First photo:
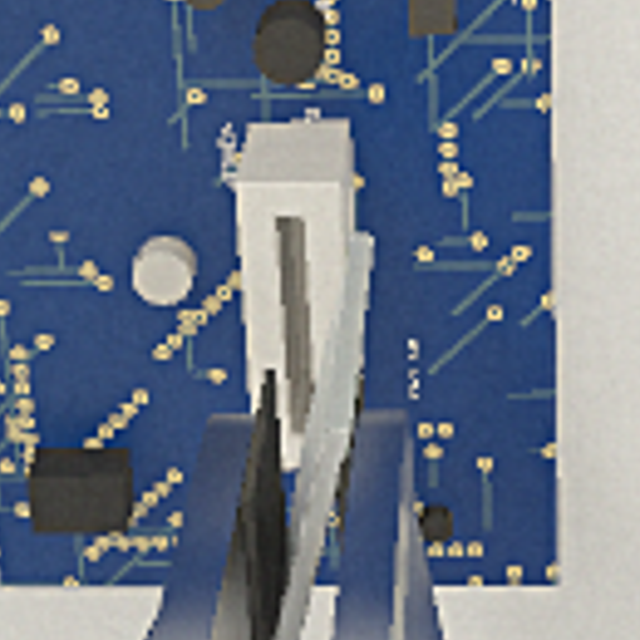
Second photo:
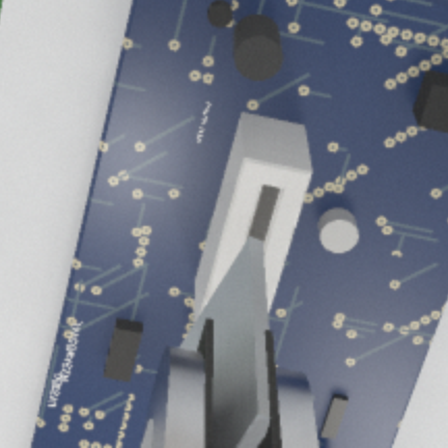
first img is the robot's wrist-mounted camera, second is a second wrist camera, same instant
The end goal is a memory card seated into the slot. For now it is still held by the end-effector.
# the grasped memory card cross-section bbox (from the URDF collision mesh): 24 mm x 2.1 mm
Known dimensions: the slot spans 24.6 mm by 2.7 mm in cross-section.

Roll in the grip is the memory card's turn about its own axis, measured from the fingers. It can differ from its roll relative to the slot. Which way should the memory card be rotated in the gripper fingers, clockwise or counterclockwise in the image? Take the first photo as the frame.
Counterclockwise

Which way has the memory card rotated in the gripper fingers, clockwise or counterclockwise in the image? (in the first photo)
Clockwise

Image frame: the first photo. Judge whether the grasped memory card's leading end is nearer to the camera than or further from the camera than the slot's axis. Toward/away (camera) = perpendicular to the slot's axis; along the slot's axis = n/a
nearer

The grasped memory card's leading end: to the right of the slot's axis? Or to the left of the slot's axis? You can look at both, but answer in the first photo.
right

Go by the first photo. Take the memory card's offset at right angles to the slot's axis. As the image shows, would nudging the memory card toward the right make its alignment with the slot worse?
Yes

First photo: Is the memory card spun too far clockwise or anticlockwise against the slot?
clockwise

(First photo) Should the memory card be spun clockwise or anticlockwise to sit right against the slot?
anticlockwise
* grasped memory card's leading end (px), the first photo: [336, 343]
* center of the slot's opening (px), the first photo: [296, 331]
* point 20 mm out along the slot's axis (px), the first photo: [276, 448]
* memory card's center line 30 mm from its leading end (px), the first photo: [310, 539]
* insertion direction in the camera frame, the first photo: [0.05, -0.35, 0.94]
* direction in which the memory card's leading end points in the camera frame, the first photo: [0.05, -0.35, 0.94]
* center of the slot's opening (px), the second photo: [250, 258]
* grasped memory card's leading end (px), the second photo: [215, 302]
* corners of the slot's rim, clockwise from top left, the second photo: [262, 186], [280, 190], [239, 327], [222, 323]
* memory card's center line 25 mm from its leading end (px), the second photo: [214, 444]
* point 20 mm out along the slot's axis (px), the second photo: [255, 355]
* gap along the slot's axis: 7.4 mm
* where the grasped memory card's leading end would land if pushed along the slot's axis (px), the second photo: [215, 269]
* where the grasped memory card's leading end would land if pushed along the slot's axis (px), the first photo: [342, 303]
